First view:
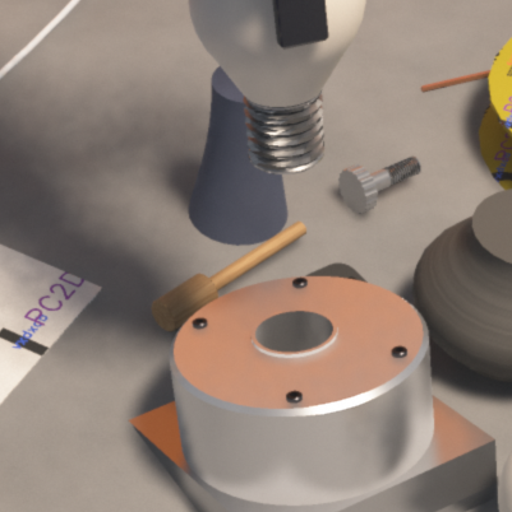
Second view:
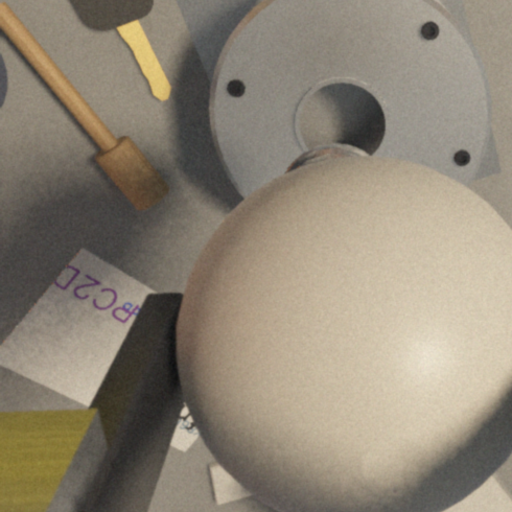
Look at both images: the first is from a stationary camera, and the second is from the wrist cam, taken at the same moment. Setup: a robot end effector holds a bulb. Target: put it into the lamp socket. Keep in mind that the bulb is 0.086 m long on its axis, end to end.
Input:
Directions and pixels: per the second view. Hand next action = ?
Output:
Swing the bulb's tail end 5 degrees left, pivoting on its leading end. Move the bulb 2.3 mm right and 4.0 mm farther from the camera. Then slide it straight in.
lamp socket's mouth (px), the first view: [294, 331]
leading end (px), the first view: [286, 155]
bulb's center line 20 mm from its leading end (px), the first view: [283, 103]
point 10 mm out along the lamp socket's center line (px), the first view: [291, 306]
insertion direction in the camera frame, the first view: [0.12, 0.85, 0.52]
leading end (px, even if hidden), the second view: [334, 195]
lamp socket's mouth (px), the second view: [342, 125]
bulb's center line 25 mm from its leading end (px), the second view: [344, 242]
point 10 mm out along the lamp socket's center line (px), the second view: [343, 135]
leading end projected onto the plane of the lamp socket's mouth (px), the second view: [335, 112]
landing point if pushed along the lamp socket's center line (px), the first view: [303, 325]
